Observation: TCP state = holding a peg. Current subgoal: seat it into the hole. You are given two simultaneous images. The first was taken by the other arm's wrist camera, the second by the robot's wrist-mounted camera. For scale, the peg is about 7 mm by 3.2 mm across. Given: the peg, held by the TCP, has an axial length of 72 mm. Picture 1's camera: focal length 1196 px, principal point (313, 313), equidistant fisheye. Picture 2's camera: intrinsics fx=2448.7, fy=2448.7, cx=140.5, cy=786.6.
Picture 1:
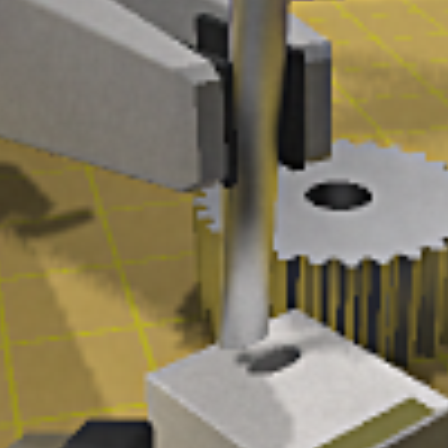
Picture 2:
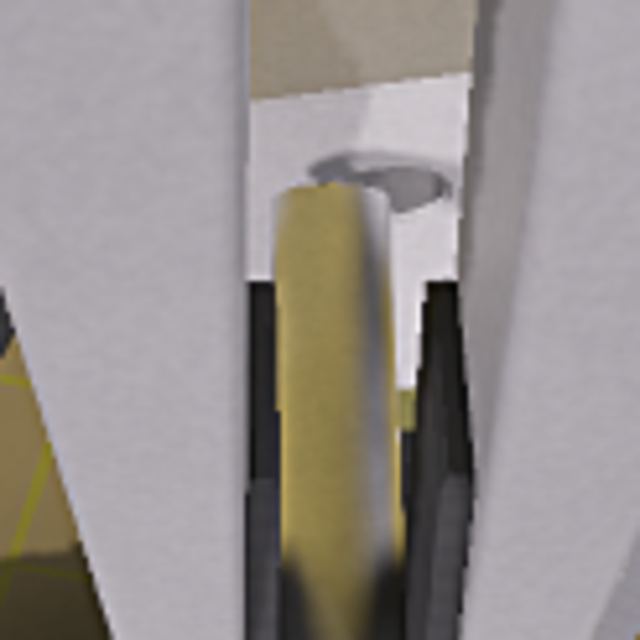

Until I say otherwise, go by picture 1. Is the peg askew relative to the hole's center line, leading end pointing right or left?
left

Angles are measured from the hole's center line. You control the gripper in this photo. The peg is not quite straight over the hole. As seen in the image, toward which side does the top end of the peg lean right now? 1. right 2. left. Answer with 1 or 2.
1
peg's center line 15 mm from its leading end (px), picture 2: (334, 409)
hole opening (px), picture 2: (382, 197)
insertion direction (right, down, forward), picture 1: [-0.01, 0.86, 0.52]
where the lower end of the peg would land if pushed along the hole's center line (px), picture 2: (329, 167)

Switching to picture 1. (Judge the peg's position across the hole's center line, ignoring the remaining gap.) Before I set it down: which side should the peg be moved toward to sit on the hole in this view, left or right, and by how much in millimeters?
Right, 3.9 millimeters
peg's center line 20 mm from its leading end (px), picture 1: (249, 201)
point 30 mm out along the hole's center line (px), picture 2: (398, 597)
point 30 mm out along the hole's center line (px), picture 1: (274, 134)
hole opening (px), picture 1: (274, 359)
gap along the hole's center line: 2.5 mm
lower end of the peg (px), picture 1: (242, 341)

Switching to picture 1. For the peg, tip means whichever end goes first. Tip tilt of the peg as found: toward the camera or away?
As found, the tip is tilted 5.2° away from the camera.

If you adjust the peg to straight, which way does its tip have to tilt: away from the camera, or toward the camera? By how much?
Toward the camera, 5.2 degrees

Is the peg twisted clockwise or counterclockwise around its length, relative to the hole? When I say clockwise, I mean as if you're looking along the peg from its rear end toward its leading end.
clockwise

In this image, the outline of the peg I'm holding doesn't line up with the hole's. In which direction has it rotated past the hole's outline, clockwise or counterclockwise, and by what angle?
Clockwise, 9.0°.
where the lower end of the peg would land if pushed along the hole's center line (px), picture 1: (242, 358)
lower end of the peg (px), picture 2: (330, 198)
